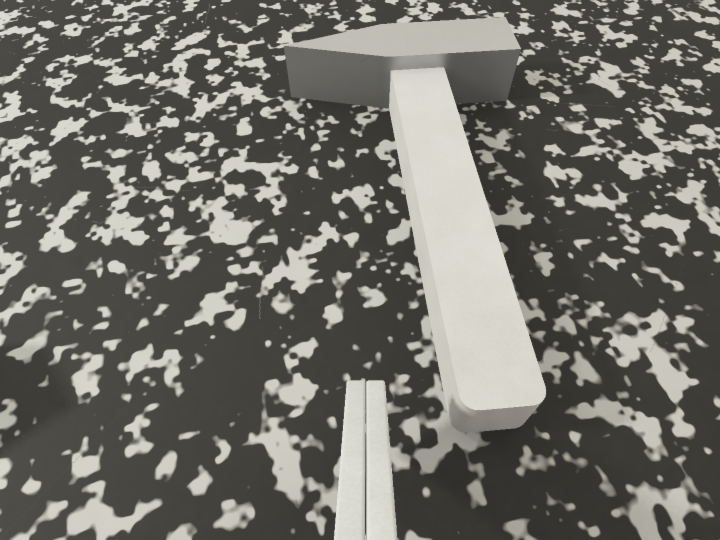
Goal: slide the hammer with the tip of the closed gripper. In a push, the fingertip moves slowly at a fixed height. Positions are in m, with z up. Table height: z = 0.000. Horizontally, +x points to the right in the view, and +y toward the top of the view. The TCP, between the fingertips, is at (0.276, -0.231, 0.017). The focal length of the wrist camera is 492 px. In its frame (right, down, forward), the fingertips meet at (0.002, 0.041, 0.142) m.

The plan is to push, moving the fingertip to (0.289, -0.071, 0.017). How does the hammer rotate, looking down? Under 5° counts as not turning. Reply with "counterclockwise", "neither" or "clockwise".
neither

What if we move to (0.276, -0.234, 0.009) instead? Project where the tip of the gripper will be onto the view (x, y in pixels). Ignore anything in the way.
(365, 432)
